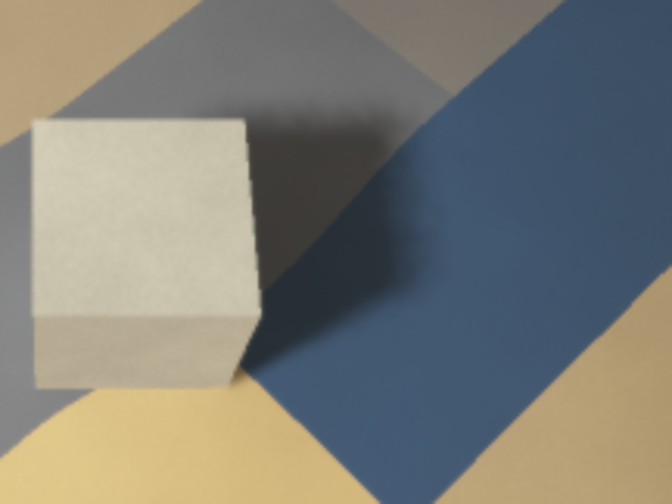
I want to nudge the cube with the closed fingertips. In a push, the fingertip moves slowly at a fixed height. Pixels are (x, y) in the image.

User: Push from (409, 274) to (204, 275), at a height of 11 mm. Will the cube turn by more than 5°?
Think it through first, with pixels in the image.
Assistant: In the image, it goes mostly left.
The center of mass is at (134, 260). Projected to the push's height, it's at (132, 274).
The push's line passes through the center of mass.
Pushing left, through the center of mass, slides it with almost no turn.
Answer: No
